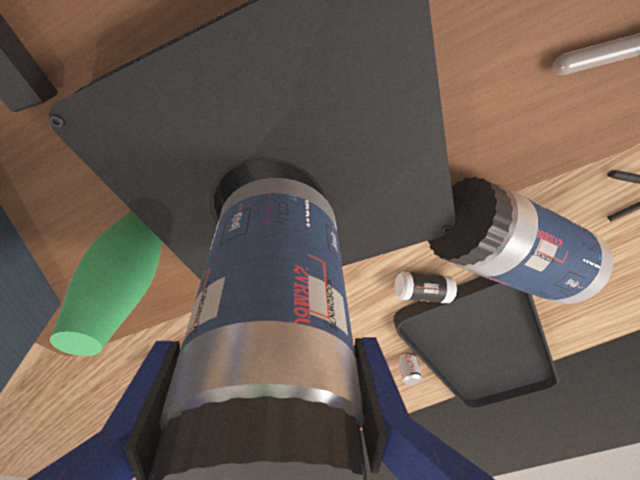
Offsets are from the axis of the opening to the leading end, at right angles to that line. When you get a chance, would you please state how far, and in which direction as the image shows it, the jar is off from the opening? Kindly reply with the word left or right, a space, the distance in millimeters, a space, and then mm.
right 5.5 mm
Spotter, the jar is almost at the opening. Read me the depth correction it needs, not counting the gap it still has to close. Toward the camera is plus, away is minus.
-4.5 mm
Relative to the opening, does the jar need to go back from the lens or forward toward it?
Back from the lens, 4.5 mm.
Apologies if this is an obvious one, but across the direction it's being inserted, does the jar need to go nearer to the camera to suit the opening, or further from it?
further
